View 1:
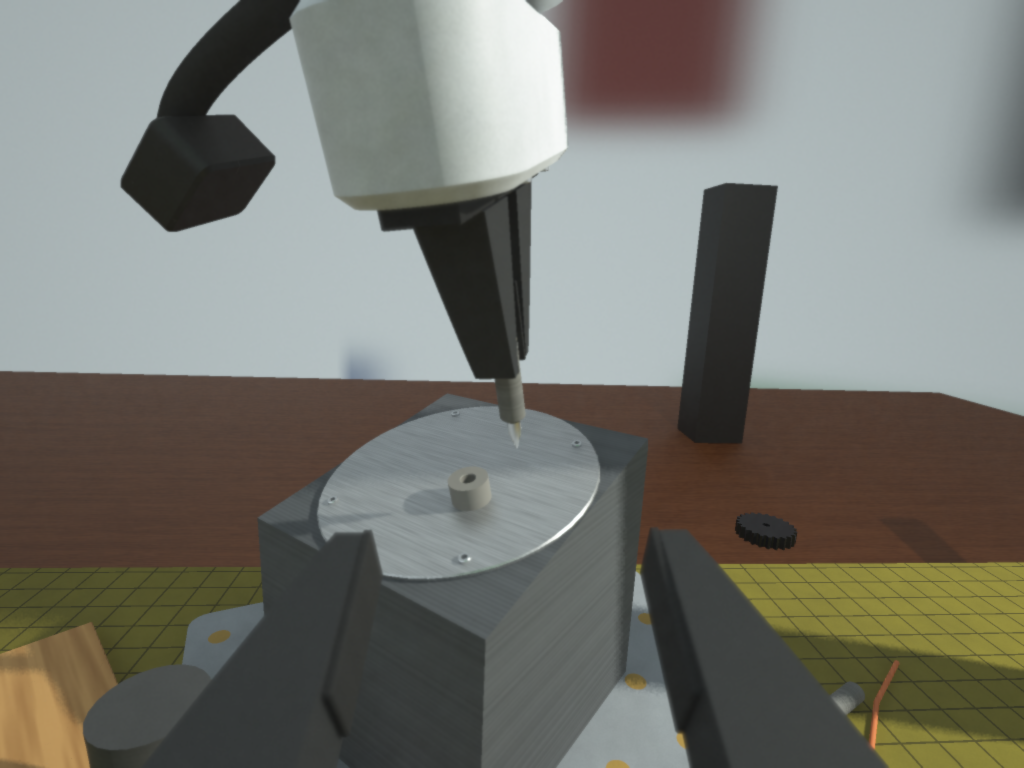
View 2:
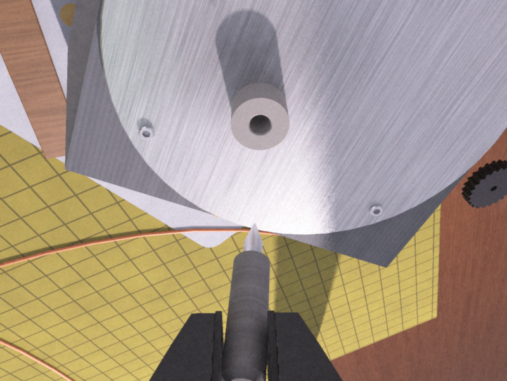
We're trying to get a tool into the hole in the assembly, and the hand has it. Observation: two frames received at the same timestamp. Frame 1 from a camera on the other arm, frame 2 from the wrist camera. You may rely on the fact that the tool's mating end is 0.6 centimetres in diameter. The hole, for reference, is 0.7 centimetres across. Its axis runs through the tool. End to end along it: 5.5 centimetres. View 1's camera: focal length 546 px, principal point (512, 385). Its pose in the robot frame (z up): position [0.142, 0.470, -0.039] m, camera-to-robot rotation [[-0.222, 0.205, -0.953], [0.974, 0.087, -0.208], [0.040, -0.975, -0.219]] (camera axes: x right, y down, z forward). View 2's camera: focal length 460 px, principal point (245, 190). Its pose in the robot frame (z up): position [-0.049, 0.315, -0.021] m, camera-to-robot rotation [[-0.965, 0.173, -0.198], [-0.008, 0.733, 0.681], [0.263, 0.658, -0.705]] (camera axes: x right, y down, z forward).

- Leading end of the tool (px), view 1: (516, 447)
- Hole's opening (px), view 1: (467, 478)
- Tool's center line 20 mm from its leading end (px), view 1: (511, 409)
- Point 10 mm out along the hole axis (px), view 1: (464, 460)
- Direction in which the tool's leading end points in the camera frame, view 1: [0.11, 0.86, 0.50]
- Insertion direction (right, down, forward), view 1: [0.12, 0.89, 0.43]
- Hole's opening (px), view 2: (260, 125)
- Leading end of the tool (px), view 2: (254, 224)
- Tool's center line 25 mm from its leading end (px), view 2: (250, 284)
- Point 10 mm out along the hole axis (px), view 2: (261, 141)
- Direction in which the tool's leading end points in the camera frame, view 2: [0.07, -0.62, 0.78]
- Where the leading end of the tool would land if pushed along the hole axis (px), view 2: (253, 190)
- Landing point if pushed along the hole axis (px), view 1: (521, 482)
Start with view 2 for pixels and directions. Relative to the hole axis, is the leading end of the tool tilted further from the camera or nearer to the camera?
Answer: Nearer
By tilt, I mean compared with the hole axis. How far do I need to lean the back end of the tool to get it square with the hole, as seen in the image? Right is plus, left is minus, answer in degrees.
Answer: 4°
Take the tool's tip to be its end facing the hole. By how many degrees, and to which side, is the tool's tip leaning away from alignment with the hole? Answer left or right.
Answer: 4 degrees, right
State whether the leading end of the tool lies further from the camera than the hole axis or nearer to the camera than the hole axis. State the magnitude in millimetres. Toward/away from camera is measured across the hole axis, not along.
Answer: 26.0 mm further
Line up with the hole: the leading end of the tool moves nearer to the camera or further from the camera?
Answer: Nearer
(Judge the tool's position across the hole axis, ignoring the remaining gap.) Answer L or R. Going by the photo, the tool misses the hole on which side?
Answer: L
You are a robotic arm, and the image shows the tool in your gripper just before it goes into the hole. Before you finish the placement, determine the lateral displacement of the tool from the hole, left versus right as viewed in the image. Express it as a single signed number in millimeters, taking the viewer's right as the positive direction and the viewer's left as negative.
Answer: -3.4 mm
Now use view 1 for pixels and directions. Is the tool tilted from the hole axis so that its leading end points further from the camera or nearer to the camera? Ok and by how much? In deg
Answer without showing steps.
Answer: 5° further
